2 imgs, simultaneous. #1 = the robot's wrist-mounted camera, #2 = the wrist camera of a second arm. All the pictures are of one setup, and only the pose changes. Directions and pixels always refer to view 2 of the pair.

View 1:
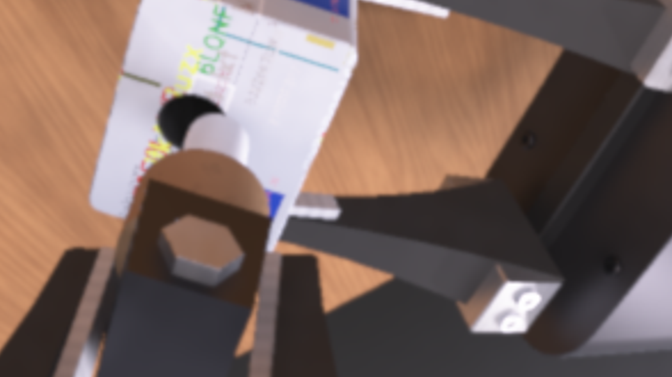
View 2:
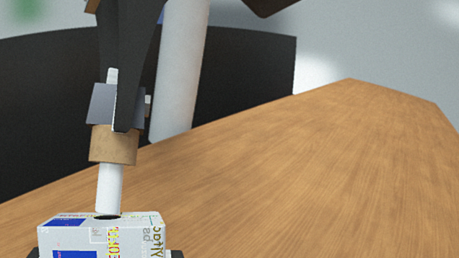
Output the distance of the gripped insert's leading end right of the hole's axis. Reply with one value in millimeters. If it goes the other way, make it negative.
0.1

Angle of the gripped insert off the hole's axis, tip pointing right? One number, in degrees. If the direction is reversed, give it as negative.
-7

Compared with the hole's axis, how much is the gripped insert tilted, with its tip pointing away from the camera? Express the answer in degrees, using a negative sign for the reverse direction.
-1
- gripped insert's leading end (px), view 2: (107, 212)

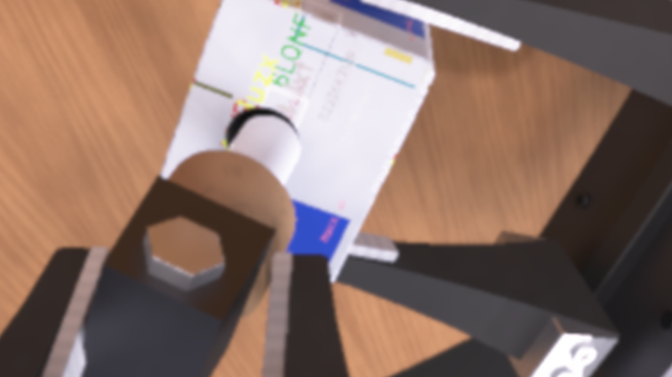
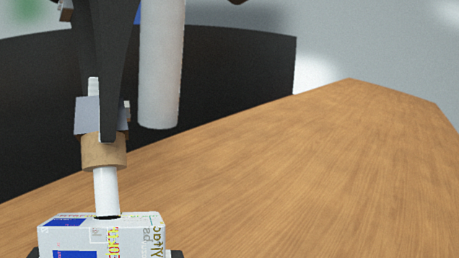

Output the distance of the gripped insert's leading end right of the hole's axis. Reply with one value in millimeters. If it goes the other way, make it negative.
0.5

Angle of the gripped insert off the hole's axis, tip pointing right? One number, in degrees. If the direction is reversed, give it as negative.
3

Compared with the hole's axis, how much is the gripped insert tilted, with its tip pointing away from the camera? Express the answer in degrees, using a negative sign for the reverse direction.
-10
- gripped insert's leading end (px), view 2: (108, 215)

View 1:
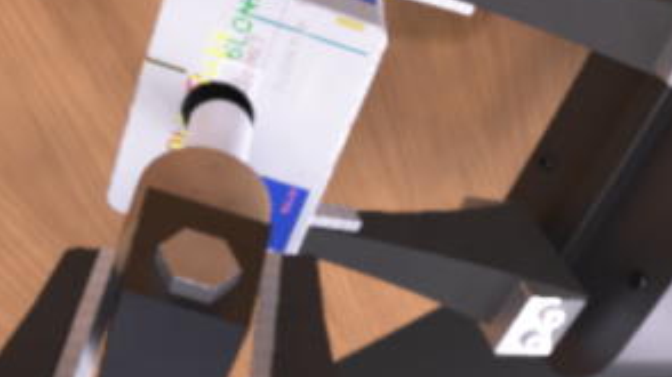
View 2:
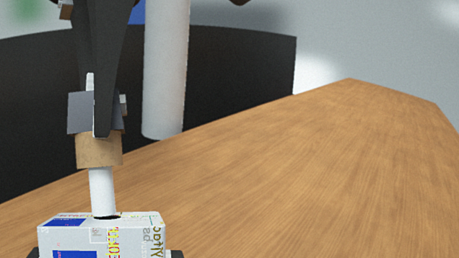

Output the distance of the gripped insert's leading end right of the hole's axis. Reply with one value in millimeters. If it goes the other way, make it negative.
-1.2

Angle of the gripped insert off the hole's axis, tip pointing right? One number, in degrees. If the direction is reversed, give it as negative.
3

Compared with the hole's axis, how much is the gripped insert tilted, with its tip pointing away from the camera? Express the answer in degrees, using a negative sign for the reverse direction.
0
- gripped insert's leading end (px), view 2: (104, 214)
